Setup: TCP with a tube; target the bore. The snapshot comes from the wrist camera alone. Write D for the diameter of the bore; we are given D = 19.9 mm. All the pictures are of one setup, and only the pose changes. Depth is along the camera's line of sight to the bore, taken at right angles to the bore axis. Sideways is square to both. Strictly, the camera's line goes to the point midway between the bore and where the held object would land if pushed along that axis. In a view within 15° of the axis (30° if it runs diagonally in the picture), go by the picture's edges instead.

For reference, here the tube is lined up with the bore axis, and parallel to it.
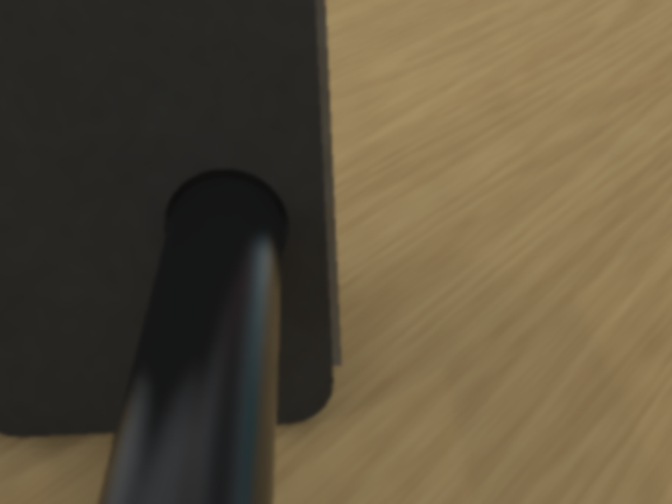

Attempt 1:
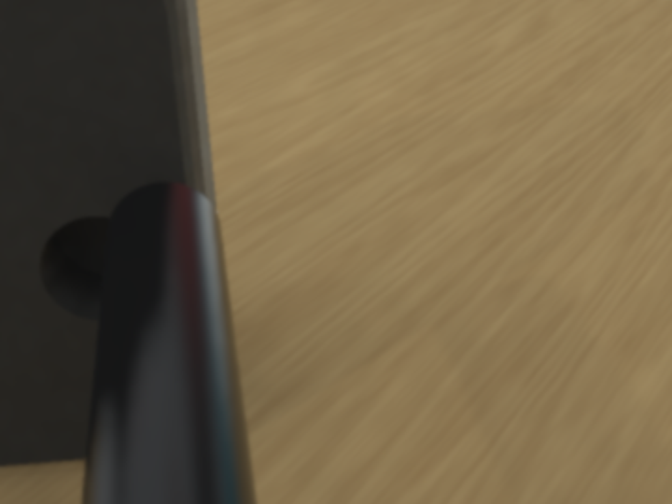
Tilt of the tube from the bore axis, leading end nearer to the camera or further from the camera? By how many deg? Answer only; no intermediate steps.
Further, 1.1°
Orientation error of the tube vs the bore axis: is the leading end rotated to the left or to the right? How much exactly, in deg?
Left, 3.6°
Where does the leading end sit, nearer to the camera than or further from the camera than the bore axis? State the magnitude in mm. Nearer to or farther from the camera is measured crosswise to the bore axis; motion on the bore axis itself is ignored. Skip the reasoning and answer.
Nearer, 13.0 mm
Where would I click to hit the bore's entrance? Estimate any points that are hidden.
[99, 269]

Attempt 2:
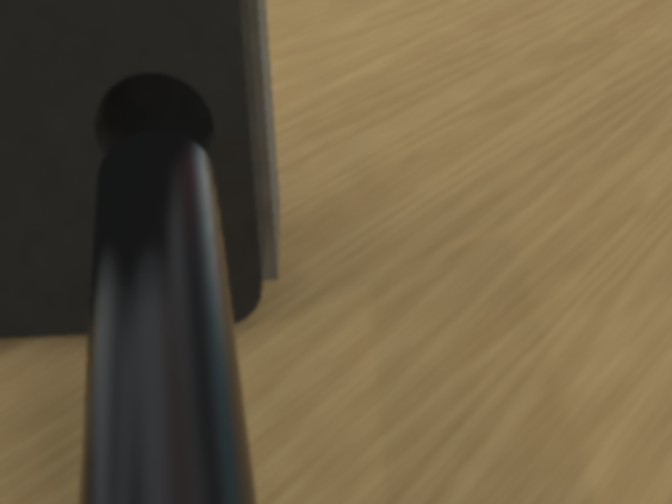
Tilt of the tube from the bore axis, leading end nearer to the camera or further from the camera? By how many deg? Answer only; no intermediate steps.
Nearer, 3.8°
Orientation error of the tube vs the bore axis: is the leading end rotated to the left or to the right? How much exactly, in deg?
Left, 9.3°
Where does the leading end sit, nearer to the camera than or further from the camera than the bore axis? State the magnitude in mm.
Further, 1.3 mm
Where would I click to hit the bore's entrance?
[154, 129]

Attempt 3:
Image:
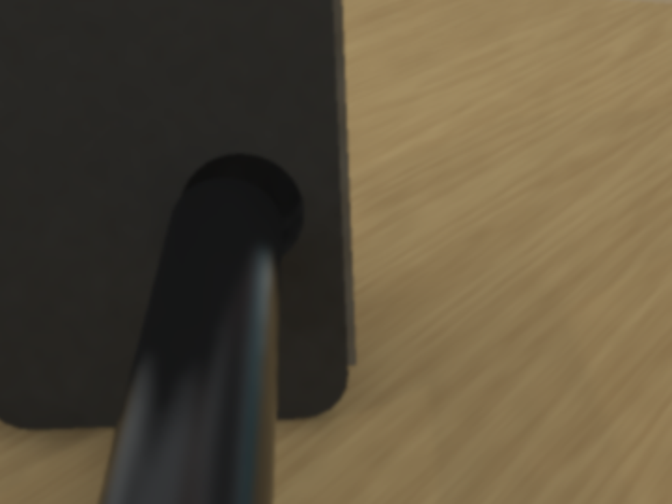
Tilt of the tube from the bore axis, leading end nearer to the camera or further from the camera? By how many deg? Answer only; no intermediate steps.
Nearer, 2.7°
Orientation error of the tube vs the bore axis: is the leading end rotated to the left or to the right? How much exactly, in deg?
Left, 1.3°
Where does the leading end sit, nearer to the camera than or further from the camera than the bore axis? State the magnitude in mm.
Further, 2.6 mm
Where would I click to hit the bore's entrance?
[241, 212]

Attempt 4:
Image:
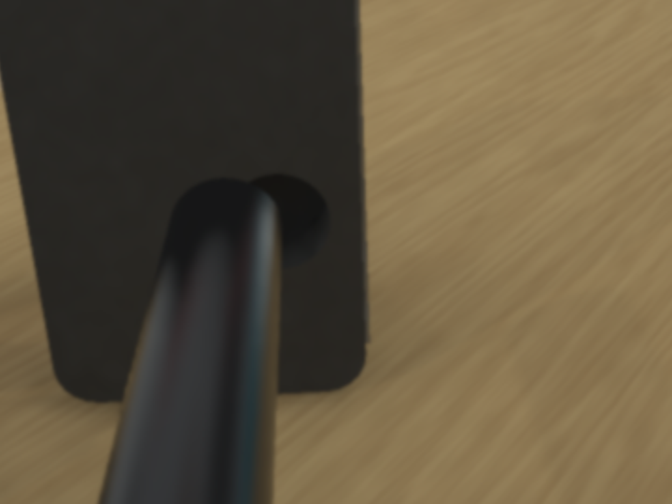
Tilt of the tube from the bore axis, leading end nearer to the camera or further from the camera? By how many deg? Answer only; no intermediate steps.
0.0°
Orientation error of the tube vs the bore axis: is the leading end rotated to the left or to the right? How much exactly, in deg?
0.0°
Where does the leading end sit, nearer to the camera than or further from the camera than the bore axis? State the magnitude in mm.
Nearer, 12.2 mm
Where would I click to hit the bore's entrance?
[278, 222]

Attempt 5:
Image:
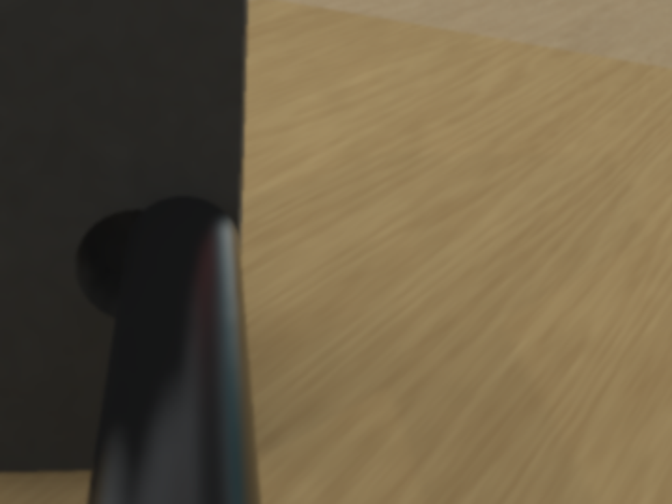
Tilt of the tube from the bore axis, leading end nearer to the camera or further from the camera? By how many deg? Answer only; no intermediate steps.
Nearer, 0.1°
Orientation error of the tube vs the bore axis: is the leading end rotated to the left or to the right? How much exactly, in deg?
Right, 0.8°
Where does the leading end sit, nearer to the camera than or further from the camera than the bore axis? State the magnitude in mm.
Nearer, 3.9 mm
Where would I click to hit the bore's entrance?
[138, 267]

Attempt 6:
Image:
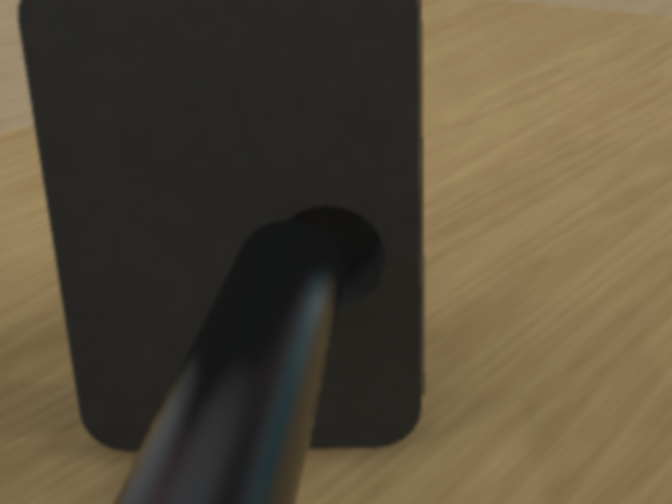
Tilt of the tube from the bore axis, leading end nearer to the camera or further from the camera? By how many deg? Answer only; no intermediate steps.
Further, 2.9°
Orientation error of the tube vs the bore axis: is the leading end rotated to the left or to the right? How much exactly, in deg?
Right, 4.6°
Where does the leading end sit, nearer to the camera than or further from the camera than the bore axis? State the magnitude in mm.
Nearer, 2.9 mm
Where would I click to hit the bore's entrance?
[327, 259]

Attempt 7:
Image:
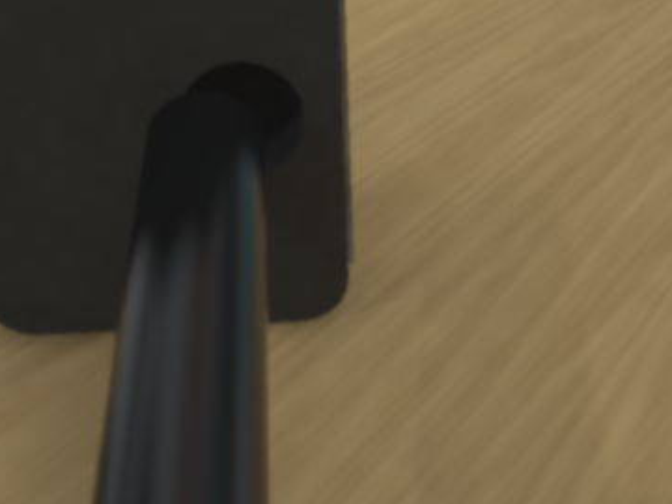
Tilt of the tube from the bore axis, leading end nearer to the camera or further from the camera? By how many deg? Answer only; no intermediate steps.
Nearer, 7.1°
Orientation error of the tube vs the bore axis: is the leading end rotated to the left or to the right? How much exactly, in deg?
Left, 2.1°
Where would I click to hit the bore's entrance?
[242, 121]
